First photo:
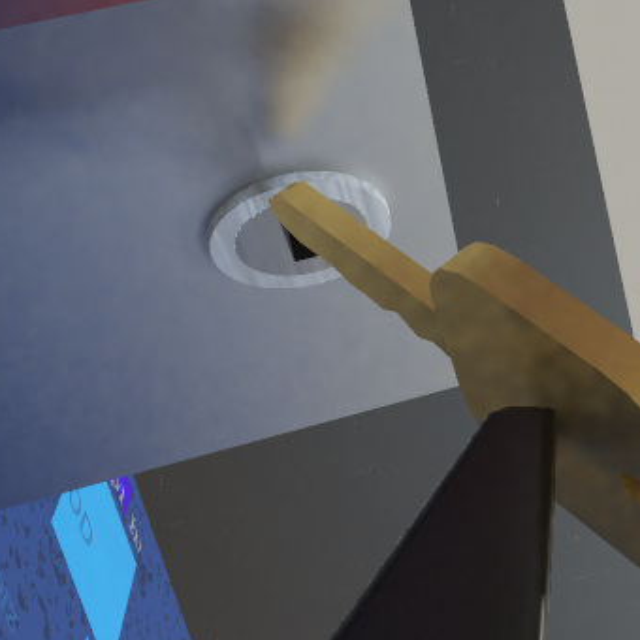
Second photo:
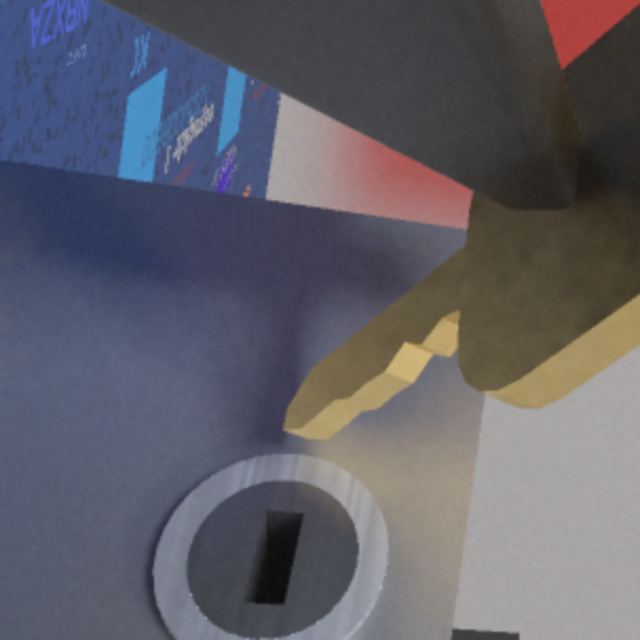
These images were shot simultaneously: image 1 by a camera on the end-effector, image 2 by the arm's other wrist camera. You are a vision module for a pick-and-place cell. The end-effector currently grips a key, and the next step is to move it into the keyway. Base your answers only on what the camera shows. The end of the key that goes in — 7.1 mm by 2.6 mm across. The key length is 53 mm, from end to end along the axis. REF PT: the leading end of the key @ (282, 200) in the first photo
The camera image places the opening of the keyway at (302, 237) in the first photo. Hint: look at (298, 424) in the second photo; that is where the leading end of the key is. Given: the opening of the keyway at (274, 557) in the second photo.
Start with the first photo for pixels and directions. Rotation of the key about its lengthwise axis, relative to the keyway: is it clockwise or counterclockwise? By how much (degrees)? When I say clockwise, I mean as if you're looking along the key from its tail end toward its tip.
0°

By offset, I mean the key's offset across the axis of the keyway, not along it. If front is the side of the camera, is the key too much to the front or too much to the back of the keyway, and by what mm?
Too much to the front, 10.4 mm.

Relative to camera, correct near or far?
Far

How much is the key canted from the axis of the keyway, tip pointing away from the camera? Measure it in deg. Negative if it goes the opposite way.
14

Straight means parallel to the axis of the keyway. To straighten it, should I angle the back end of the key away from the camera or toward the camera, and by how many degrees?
Away from the camera, 14 degrees

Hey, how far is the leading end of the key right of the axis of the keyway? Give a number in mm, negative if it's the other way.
-1.1

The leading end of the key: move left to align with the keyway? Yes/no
no

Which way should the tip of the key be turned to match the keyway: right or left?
Right

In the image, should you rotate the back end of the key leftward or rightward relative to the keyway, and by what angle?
Leftward, 29°
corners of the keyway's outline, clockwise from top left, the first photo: (278, 220), (310, 212), (324, 254), (294, 261)
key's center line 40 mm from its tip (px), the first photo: (590, 429)
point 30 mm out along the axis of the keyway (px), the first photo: (362, 505)
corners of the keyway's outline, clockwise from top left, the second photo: (265, 510), (304, 513), (284, 605), (243, 602)
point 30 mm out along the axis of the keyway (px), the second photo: (269, 413)
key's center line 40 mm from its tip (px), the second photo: (613, 180)
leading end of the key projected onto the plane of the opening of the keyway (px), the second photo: (298, 436)
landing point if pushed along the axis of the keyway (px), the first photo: (277, 177)
